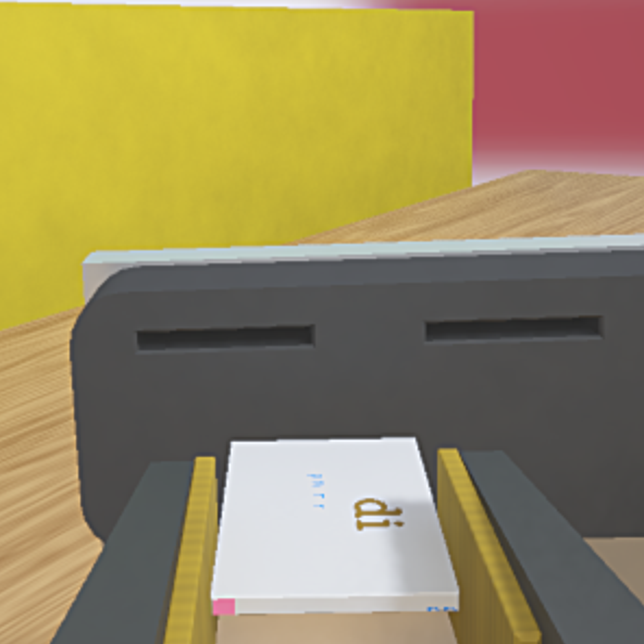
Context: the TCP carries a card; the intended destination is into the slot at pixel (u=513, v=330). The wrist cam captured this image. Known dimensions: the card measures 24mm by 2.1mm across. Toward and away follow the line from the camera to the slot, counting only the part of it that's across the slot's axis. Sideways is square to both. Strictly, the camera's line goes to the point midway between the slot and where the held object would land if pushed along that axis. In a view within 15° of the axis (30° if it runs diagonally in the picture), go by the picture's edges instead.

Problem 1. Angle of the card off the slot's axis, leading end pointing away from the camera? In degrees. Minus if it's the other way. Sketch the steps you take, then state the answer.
If it were straight, the card would be seen about 26° from end-on
It's seen about 27° from end-on
Its rear end leans 27 - 26 = 1° farther from the camera, so its leading end points closer to the camera
So: -1
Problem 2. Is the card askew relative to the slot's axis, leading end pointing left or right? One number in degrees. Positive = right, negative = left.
2
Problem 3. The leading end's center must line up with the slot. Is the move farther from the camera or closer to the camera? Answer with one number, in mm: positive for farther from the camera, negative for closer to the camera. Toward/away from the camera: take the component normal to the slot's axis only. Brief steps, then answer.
Leading end at [323, 446], slot at [513, 330]
Gap along the axis ≈ 9.6 mm
Pushed straight in, it lands at [319, 416]
Its miss has a component of 3.3 px farther from the camera
Scale that way ≈ 6.72 px/mm
Offset = 3.3 / 6.72 = 0.5 mm
So: -0.5
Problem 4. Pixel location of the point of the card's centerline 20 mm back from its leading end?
[329, 533]
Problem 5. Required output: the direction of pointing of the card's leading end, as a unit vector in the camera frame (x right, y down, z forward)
[0.02, -0.20, 0.98]
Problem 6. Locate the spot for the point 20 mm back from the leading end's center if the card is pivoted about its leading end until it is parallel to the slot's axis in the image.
[334, 527]
